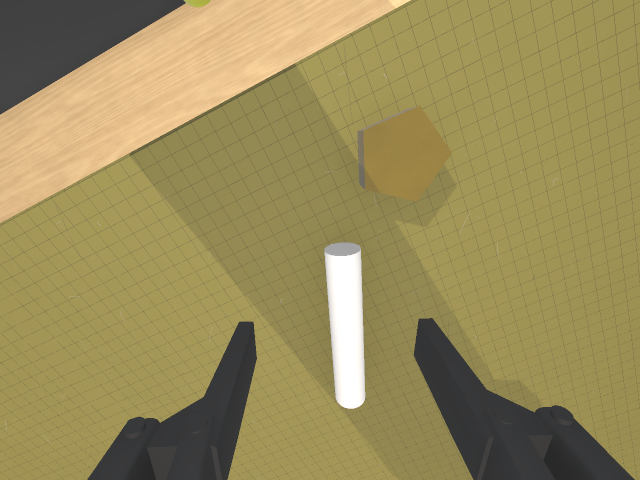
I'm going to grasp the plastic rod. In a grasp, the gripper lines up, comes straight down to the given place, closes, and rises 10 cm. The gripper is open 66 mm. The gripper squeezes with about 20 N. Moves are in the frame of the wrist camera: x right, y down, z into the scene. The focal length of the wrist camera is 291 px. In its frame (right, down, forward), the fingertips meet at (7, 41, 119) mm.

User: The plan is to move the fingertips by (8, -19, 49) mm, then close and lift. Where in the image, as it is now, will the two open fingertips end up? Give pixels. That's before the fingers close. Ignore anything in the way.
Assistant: (287, 278) and (402, 276)

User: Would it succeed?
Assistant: No
